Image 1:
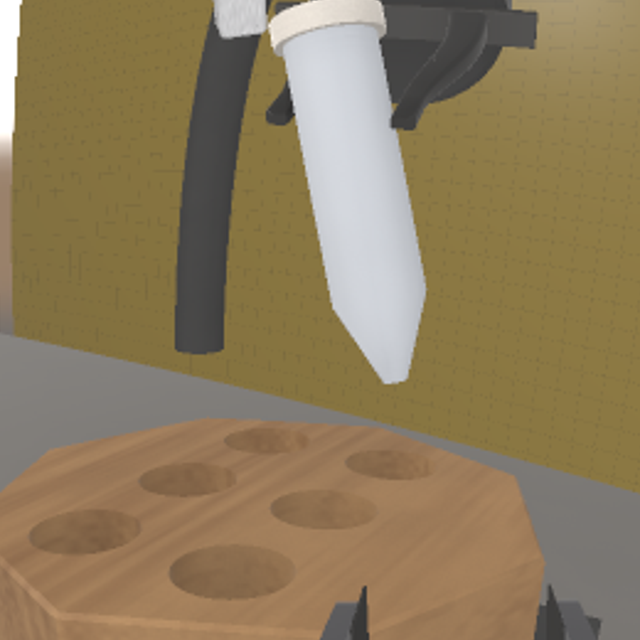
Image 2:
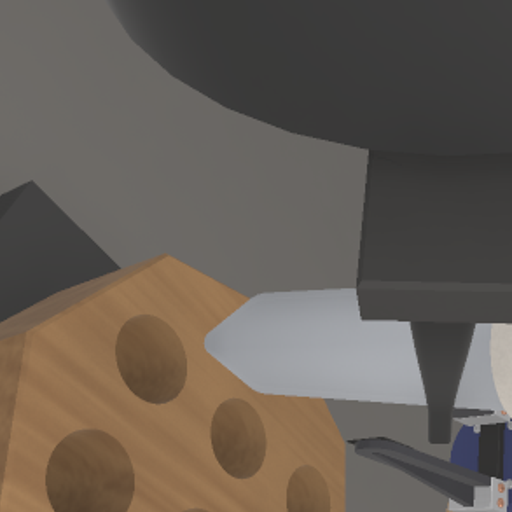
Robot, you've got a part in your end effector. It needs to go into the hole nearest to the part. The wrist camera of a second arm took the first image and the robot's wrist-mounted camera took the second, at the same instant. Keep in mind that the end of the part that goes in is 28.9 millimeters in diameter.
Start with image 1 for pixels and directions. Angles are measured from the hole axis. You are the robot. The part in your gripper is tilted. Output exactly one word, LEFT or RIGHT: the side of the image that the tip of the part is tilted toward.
RIGHT

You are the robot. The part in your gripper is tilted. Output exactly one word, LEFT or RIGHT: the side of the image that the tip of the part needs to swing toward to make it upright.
LEFT

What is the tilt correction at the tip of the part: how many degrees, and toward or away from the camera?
6° away from the camera

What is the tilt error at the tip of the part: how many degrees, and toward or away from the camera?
6° toward the camera
